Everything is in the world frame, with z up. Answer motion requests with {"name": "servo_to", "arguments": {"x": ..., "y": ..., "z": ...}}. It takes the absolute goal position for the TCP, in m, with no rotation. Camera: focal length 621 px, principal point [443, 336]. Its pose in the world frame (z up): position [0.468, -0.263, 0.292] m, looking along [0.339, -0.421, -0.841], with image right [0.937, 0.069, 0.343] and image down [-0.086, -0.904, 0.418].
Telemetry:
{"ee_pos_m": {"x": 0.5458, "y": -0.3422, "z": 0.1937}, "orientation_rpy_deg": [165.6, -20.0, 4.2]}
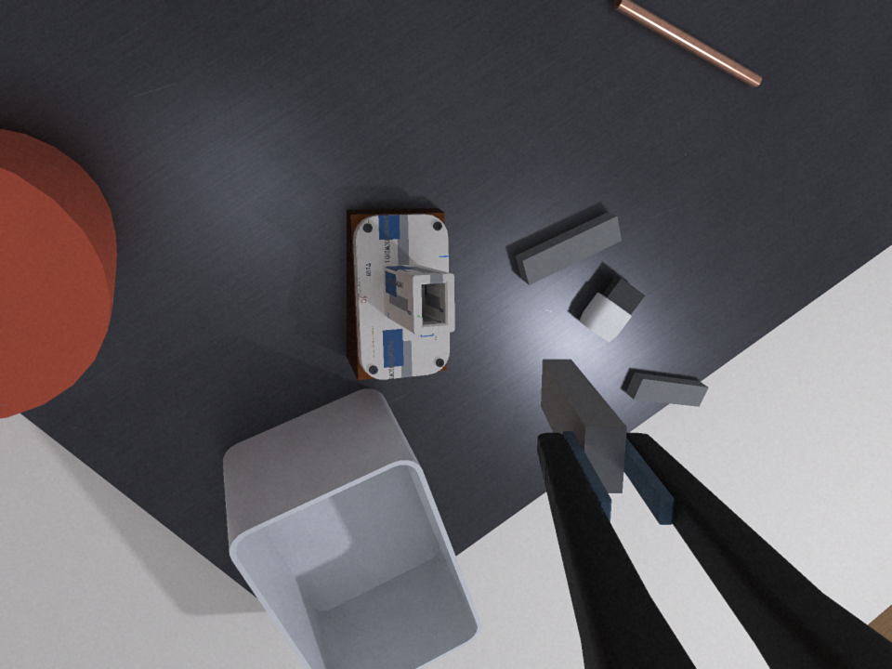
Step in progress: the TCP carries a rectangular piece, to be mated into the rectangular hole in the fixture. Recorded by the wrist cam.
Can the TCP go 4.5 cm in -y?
{"name": "servo_to", "arguments": {"x": 0.5458, "y": -0.3872, "z": 0.1937}}
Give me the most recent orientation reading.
[165.6, -20.0, 4.2]
